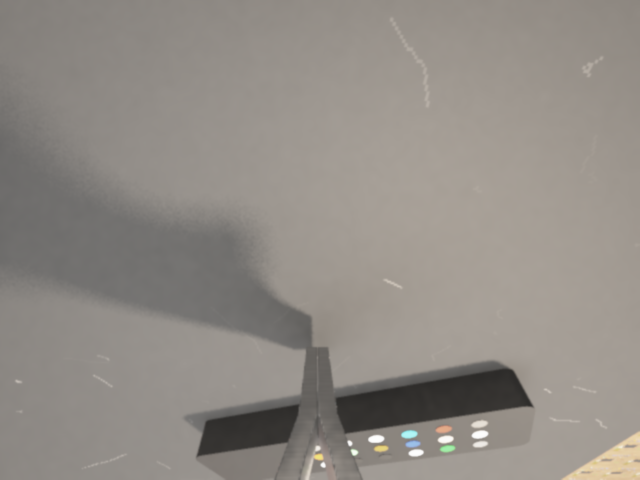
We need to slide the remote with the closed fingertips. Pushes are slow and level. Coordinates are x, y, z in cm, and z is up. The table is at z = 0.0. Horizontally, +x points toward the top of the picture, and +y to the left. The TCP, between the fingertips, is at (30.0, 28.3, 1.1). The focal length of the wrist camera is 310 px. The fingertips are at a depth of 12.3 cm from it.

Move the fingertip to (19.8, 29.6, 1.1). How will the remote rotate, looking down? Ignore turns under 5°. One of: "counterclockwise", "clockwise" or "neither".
counterclockwise
